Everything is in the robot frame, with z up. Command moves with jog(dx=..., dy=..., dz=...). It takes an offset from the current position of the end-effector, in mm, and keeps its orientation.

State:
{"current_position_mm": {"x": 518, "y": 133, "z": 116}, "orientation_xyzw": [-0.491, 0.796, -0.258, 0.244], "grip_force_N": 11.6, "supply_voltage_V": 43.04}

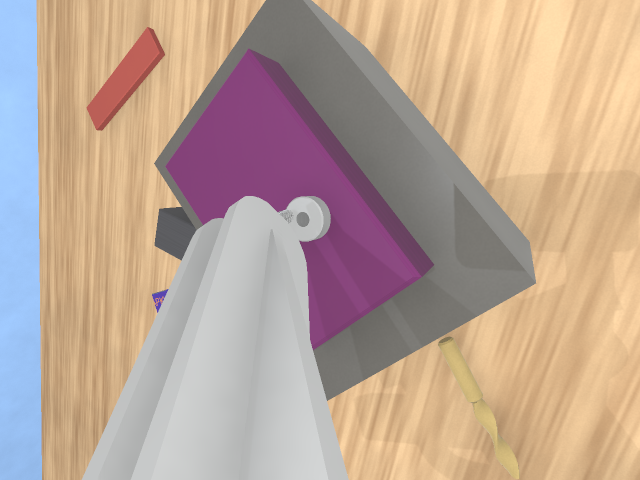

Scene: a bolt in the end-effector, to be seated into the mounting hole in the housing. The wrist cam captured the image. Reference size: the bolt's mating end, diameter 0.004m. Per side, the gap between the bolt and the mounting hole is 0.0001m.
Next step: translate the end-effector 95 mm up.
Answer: jog(dx=0, dy=0, dz=95)

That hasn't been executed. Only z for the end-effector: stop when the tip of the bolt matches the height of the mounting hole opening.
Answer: jog(dx=0, dy=0, dz=-3)
